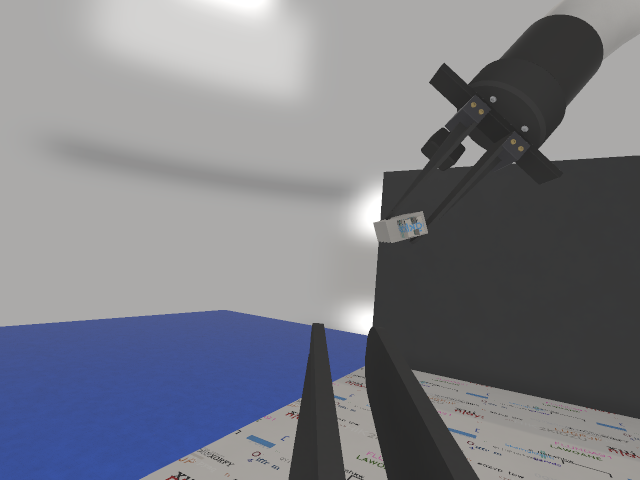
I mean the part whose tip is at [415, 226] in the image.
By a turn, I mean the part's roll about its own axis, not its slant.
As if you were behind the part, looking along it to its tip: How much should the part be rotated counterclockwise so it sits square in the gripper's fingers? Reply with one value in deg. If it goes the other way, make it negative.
-32
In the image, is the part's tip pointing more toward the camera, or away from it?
toward
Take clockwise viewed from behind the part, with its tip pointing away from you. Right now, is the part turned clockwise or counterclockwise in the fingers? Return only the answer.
counterclockwise
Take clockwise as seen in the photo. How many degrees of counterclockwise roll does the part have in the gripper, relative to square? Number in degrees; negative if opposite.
-32
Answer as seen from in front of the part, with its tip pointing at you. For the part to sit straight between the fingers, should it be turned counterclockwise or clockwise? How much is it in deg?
counterclockwise, 32 degrees
